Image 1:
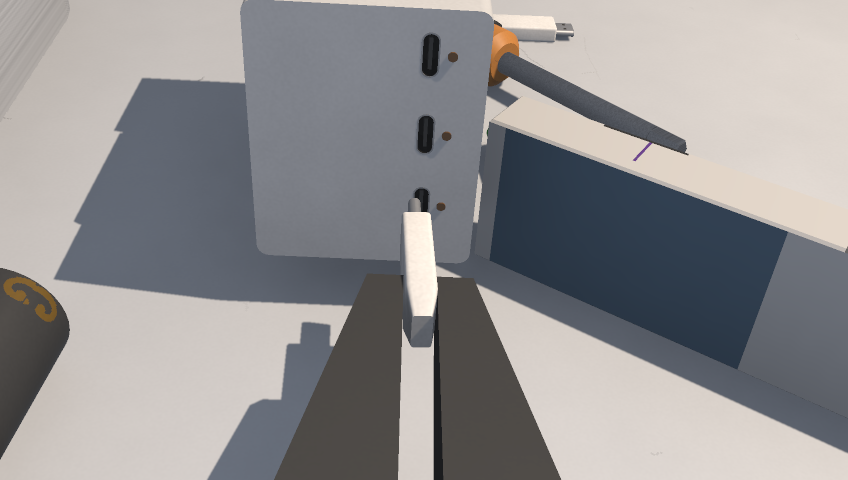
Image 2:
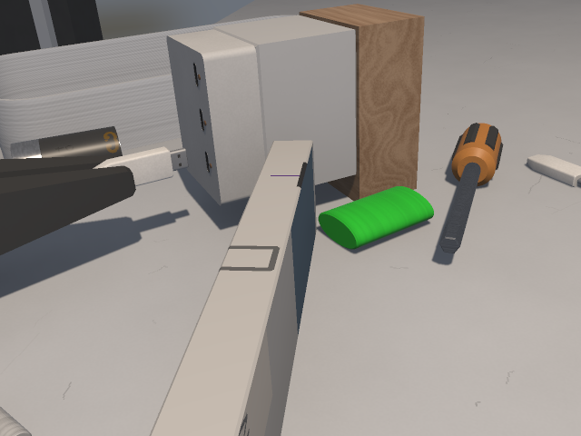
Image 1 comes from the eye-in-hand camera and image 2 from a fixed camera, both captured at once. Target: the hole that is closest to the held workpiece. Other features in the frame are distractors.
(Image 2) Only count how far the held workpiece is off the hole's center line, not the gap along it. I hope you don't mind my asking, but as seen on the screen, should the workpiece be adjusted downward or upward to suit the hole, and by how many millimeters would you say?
Downward, 4 mm

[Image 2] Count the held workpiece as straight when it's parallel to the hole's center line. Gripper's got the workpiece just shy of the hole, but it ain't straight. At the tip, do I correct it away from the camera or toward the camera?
Toward
